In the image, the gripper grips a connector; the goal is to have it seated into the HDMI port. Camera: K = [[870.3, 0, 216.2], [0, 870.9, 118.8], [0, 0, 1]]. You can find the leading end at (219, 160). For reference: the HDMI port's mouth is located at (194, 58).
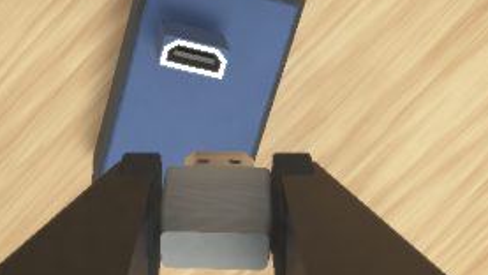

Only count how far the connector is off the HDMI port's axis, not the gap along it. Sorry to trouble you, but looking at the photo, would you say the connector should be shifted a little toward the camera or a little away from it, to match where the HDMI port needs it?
toward

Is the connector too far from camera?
Yes

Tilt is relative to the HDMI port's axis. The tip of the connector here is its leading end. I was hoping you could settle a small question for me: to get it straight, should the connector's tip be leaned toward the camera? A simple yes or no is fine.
No

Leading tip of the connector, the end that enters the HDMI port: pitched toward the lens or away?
Toward the lens

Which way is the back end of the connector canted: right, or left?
It's canted left.

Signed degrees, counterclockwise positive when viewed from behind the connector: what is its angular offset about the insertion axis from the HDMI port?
+16

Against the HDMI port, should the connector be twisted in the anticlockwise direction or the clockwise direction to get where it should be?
clockwise
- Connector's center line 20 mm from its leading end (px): (216, 215)
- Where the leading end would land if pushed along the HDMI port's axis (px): (194, 72)
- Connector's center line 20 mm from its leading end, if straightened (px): (231, 204)
